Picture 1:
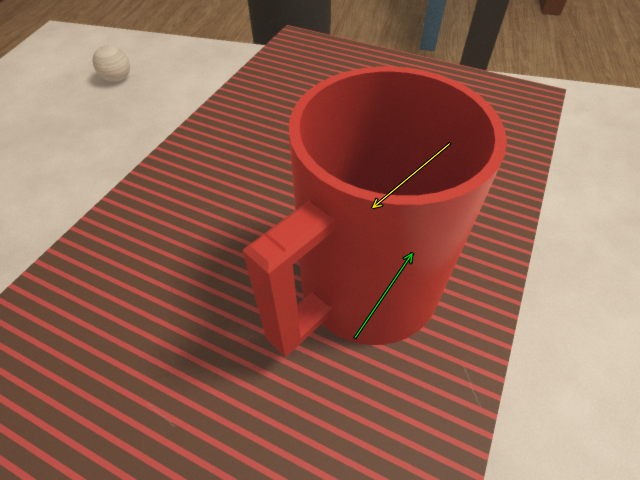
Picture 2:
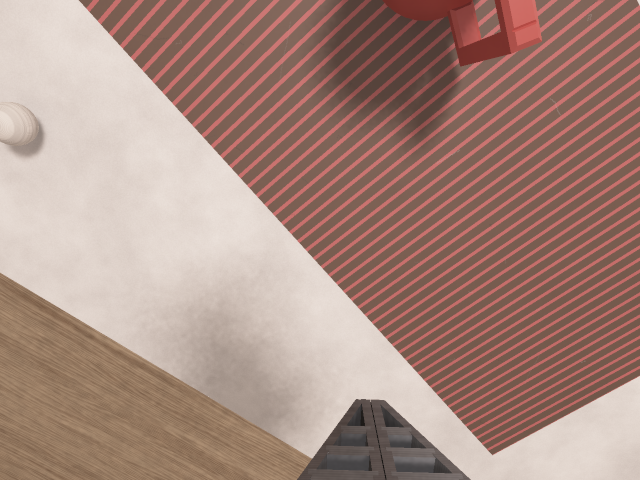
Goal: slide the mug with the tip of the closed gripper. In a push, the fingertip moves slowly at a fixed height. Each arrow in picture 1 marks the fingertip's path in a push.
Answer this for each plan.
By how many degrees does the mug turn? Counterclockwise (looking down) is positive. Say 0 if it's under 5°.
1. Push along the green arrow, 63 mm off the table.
30
